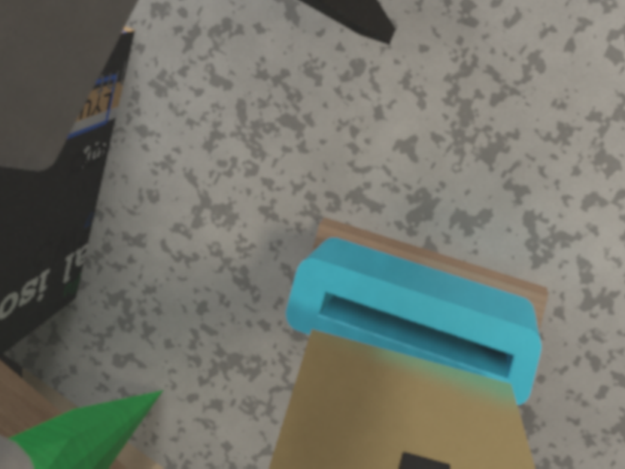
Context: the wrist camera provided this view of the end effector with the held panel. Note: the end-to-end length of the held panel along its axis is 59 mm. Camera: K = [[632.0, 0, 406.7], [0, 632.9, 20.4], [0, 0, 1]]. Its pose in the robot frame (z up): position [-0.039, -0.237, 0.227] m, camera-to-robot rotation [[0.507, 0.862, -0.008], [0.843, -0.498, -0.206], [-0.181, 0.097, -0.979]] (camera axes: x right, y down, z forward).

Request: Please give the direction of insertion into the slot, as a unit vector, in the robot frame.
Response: [0.15, -0.15, -0.98]
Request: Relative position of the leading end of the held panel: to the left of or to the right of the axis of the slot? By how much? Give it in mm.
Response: 1.2 mm right
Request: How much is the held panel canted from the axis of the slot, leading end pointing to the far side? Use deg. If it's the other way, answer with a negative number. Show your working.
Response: If it were straight, the held panel would be seen about 24° from end-on
It's seen about 28° from end-on
Its back end leans 28 - 24 = 4° to the far side, so its leading end points to the near side
Answer: -4
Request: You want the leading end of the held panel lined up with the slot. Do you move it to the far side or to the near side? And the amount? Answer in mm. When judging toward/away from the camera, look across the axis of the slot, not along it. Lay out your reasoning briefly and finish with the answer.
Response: Leading end at (409, 364), slot at (414, 334)
Gap along the axis ≈ 16.2 mm
Pushed straight in, it lands at (415, 342)
Its miss has a component of 6.4 px to the far side
Scale that way ≈ 3.23 px/mm
Offset = 6.4 / 3.23 = 2.0 mm
Answer: 2.0 mm to the near side
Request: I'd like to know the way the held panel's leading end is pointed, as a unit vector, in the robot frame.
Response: [-0.01, -0.21, -0.98]
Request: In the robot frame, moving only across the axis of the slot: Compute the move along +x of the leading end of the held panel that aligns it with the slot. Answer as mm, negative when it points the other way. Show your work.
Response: Move right ≈ -1.2 mm, along [0.73, 0.69, 0.01]
Move to the far side ≈ -2.0 mm, along [0.67, -0.71, 0.21]
x: -1.2 × 0.73 + -2.0 × 0.67 = -2.2 mm
Answer: -2.2
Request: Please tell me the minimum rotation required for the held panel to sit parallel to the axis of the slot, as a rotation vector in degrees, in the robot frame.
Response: [3, -9, 2]
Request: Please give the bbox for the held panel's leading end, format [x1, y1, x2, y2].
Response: [307, 328, 511, 400]
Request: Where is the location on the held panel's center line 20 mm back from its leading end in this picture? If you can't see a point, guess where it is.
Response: (409, 405)
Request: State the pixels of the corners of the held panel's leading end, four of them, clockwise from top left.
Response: (311, 328), (511, 383), (506, 400), (307, 345)
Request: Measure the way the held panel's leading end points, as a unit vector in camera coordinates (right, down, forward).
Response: [0.00, 0.00, 1.00]
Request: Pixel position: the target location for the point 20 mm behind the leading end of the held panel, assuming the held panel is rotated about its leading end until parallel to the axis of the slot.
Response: (399, 397)
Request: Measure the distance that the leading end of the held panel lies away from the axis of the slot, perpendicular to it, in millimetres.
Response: 2.3
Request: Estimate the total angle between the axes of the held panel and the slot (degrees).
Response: 10
